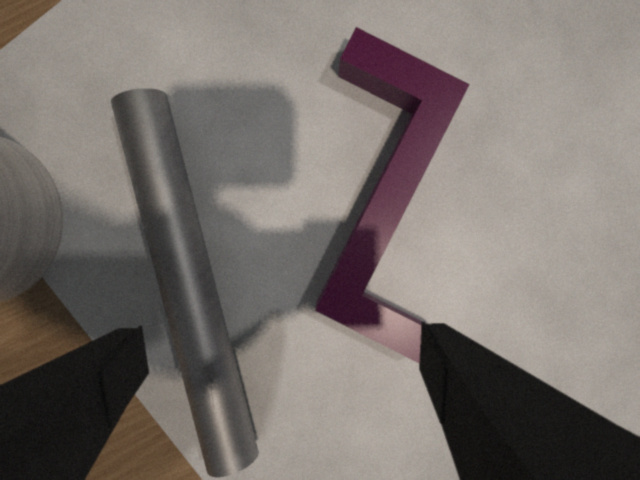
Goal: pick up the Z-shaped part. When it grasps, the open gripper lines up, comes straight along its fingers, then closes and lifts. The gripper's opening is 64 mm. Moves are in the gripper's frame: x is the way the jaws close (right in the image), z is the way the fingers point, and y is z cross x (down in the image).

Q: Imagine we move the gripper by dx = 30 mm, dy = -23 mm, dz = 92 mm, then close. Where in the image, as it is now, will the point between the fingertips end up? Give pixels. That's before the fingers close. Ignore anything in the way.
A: [368, 185]

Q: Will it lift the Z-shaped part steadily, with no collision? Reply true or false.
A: true

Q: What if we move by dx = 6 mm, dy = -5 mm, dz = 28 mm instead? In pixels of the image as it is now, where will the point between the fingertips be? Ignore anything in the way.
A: [309, 282]

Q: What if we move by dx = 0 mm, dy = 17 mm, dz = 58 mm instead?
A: [298, 307]

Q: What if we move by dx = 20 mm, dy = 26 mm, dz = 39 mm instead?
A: [354, 354]
